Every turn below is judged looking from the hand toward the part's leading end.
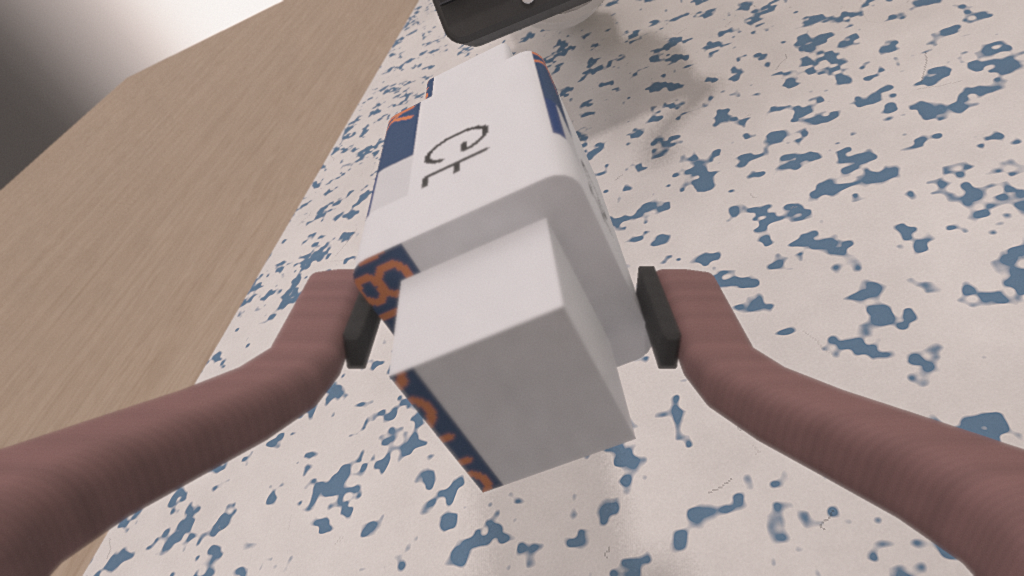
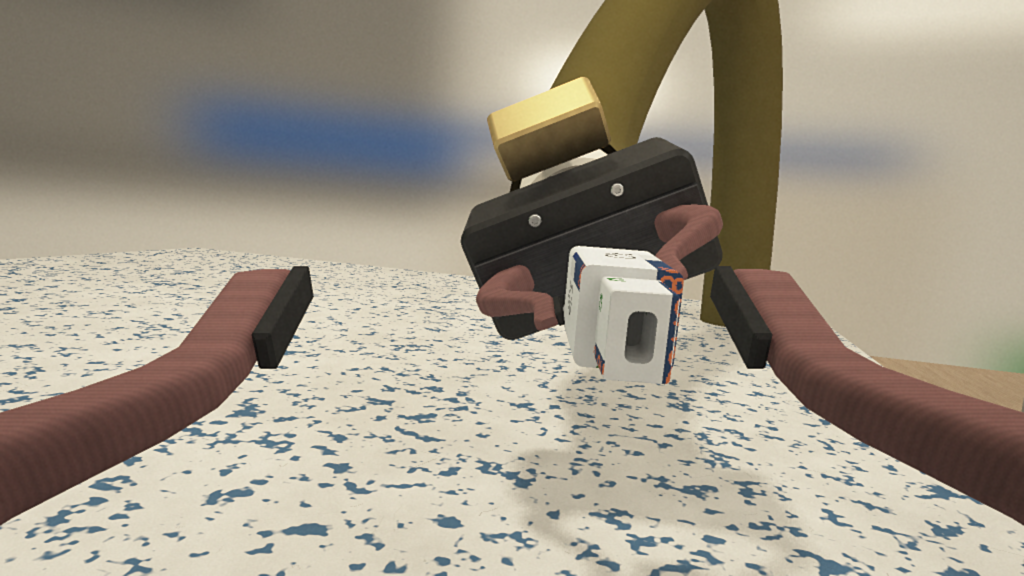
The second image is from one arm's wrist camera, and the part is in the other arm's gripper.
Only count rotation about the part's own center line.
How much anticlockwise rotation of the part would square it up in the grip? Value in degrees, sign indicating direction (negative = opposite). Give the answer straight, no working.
-25

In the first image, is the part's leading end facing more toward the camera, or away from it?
Away
